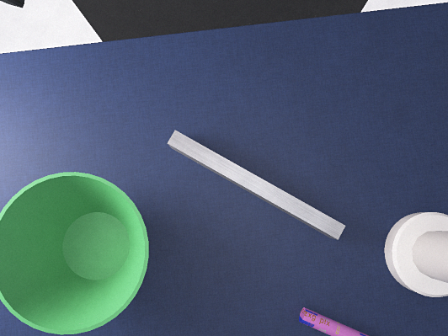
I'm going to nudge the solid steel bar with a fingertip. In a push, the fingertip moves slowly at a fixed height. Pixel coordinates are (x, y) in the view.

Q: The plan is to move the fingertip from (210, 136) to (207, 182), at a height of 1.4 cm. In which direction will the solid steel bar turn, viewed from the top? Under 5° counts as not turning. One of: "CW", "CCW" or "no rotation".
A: CCW
